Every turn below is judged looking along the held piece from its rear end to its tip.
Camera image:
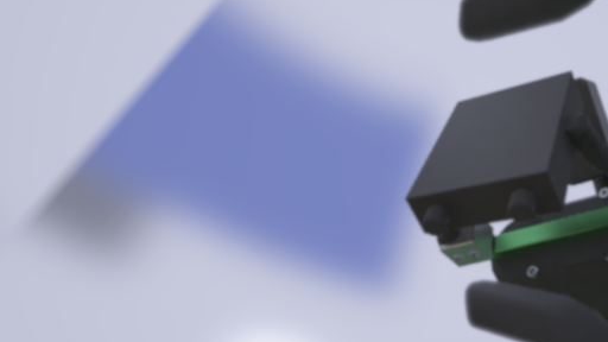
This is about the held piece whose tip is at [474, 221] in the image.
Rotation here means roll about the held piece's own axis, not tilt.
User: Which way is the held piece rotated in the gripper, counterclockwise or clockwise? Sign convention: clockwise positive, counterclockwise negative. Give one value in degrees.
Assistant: -5
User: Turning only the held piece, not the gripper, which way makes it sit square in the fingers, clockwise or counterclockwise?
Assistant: clockwise
